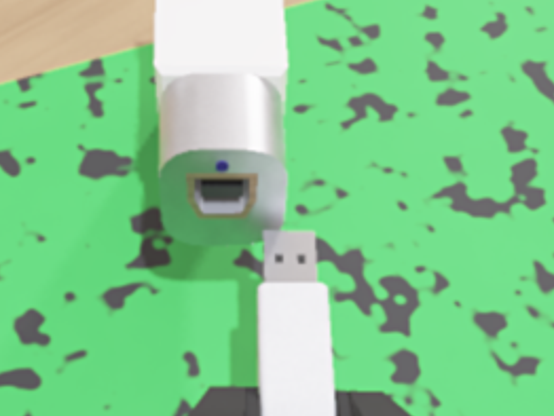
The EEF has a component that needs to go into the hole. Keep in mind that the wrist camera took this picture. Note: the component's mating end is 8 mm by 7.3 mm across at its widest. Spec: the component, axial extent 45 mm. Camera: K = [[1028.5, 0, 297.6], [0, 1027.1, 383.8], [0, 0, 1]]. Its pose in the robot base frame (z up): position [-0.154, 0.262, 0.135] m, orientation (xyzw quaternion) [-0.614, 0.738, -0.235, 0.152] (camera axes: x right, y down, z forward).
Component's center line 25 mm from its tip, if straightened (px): [296, 375]
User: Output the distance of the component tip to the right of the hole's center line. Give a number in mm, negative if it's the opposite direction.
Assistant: 9.8
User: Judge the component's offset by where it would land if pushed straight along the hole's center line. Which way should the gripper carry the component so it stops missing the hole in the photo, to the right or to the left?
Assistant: It should carry it to the left.
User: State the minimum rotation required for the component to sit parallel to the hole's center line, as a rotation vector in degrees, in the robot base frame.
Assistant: [0, 2, 1]
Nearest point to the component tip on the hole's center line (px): [222, 202]
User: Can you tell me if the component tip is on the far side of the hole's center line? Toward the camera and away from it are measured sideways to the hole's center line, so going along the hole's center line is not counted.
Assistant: Yes
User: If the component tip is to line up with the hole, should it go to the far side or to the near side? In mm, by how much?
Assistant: Near side, 10.4 mm
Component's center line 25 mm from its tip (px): [293, 378]
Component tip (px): [287, 244]
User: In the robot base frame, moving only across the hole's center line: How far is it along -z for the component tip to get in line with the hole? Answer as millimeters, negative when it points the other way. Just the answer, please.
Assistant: -9.8
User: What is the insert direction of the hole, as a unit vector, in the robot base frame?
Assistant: [0.99, -0.14, 0.00]
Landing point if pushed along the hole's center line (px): [287, 237]
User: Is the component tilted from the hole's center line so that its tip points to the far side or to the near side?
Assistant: Near side
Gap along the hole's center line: 1.3 mm
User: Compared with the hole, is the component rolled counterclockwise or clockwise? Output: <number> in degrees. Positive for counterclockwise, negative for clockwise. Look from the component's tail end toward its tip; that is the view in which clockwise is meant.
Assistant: 0
